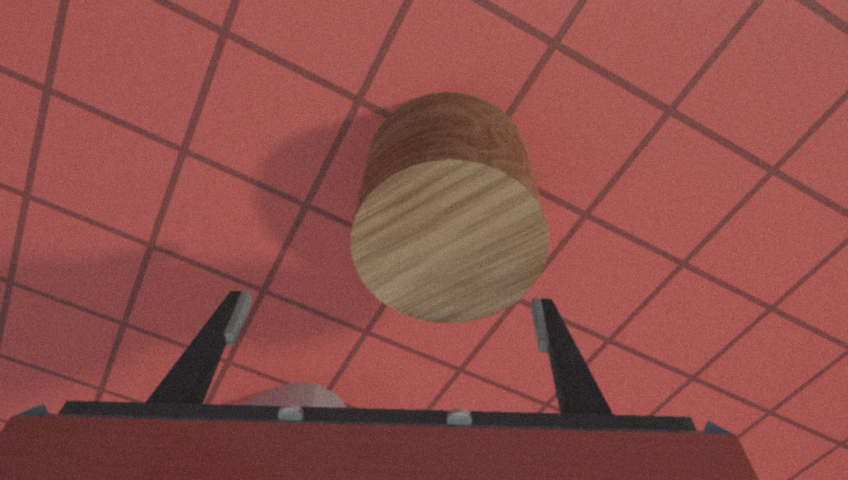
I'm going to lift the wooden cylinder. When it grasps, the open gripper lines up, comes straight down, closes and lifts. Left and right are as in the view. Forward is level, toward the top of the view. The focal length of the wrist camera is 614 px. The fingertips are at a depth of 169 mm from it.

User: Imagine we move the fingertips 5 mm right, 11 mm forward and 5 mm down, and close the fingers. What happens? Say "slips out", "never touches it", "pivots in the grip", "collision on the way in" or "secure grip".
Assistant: secure grip
